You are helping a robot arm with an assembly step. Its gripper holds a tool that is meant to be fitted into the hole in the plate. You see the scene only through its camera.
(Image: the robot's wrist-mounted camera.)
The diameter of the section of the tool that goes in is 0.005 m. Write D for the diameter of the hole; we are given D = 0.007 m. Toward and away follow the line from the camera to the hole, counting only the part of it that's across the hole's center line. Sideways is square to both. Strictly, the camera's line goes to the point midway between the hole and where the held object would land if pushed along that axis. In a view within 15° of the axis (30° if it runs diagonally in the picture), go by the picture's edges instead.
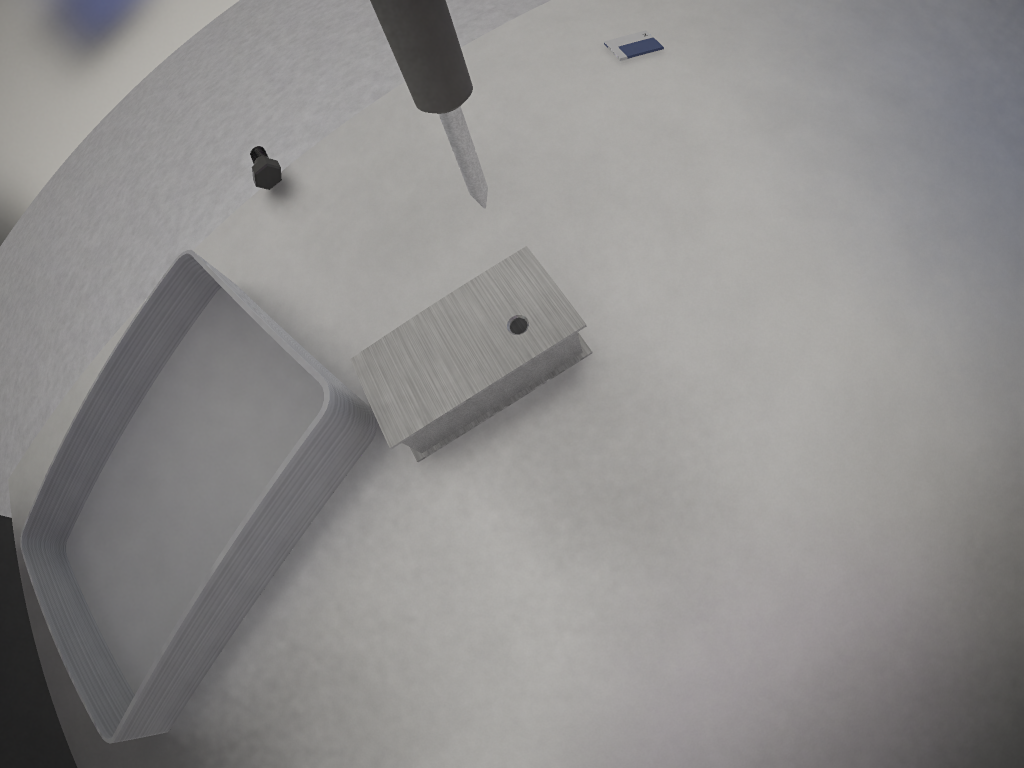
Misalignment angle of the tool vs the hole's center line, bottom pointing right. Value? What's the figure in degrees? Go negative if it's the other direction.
-2.8
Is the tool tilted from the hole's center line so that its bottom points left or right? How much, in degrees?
left, 2.8°
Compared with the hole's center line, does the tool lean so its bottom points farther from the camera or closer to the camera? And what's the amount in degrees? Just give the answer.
farther, 1.2°
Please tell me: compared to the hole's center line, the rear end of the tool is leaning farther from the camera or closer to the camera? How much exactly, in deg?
closer, 1.2°
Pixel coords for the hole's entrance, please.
[517, 324]
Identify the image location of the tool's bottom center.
[484, 207]
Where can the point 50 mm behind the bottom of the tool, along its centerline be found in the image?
[428, 52]
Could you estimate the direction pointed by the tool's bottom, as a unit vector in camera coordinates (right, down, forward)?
[0.18, 0.33, 0.93]
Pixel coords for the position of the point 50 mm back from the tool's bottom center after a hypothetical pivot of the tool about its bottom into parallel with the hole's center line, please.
[415, 55]
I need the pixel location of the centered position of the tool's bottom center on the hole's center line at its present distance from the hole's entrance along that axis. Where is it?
[461, 213]
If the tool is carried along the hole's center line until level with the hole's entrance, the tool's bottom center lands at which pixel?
[534, 321]
